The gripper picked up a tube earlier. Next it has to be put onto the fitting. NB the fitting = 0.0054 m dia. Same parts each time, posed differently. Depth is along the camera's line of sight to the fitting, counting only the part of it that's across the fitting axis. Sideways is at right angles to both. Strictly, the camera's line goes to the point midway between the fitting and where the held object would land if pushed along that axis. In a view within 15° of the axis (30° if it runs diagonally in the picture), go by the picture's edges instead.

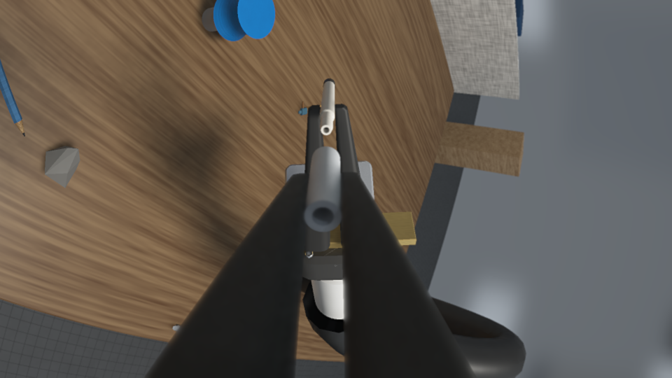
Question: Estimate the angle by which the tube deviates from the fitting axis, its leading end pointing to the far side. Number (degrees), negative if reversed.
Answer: 0
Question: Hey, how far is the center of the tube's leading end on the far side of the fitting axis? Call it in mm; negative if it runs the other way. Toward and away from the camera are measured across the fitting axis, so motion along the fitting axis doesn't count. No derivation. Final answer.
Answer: 2.5
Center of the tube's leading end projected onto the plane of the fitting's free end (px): (327, 135)

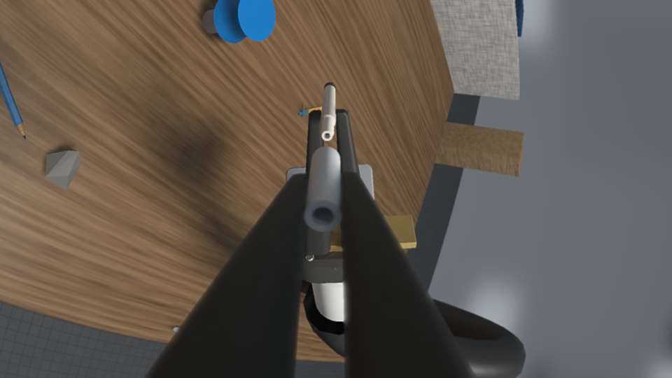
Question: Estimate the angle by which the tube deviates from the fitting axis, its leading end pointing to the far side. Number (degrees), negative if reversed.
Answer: 0
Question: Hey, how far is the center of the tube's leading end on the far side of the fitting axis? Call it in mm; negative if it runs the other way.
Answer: 0.1
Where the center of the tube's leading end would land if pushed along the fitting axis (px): (327, 136)

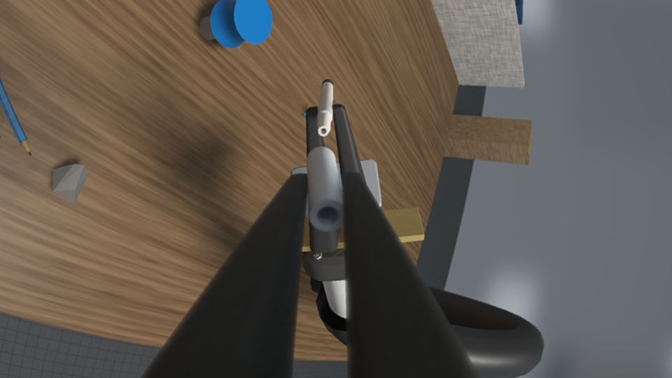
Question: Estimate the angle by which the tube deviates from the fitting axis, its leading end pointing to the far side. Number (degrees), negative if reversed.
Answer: 1
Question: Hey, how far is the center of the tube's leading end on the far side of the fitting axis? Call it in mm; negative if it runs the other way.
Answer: 2.2
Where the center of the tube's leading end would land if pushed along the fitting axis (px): (323, 136)

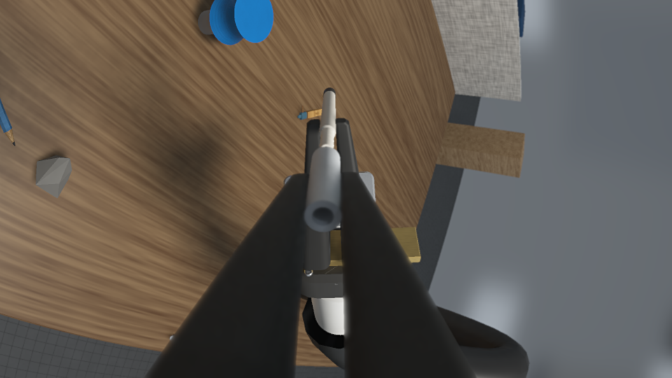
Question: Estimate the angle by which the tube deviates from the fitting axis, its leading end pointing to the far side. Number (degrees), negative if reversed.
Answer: 0
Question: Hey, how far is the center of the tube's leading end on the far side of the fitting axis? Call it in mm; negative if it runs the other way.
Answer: 0.0
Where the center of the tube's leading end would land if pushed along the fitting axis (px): (326, 149)

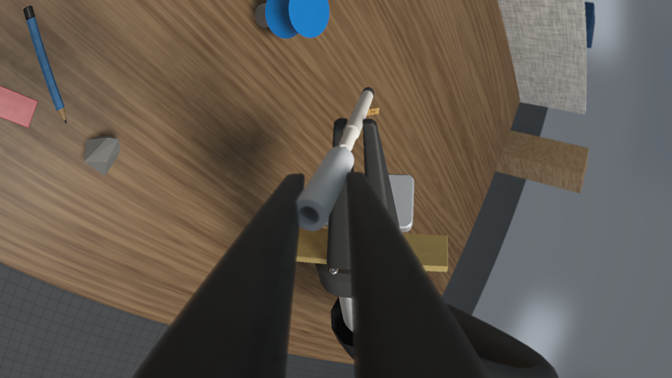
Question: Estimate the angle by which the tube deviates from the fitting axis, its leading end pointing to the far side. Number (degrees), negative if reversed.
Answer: -1
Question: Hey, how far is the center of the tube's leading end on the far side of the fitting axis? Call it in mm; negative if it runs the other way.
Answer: 0.1
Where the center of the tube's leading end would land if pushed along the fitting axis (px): (344, 150)

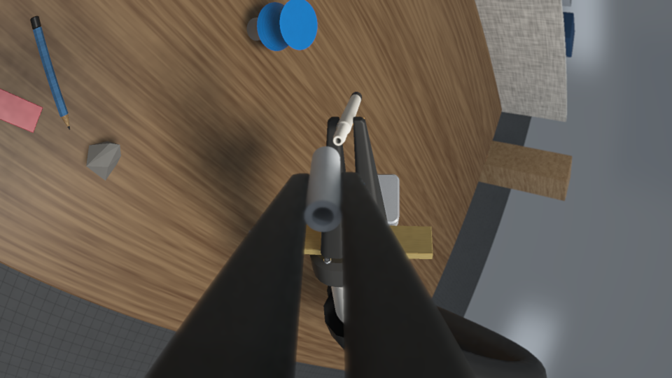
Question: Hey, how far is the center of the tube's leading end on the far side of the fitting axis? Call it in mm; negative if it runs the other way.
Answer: -3.2
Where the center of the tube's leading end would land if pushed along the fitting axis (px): (337, 132)

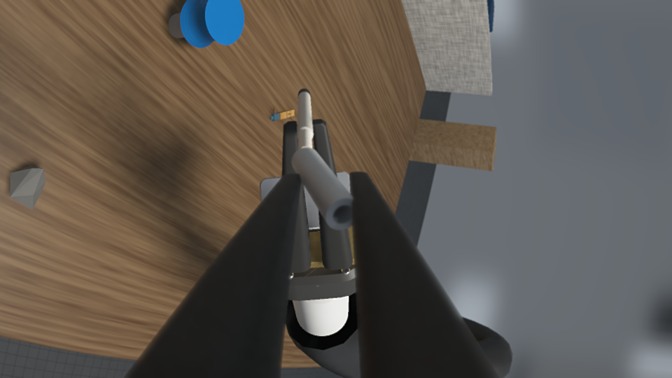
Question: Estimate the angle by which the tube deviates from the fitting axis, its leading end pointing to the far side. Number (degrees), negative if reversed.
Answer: 0
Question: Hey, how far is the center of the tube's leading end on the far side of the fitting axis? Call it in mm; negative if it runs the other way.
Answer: 0.0
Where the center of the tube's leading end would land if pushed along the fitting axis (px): (304, 151)
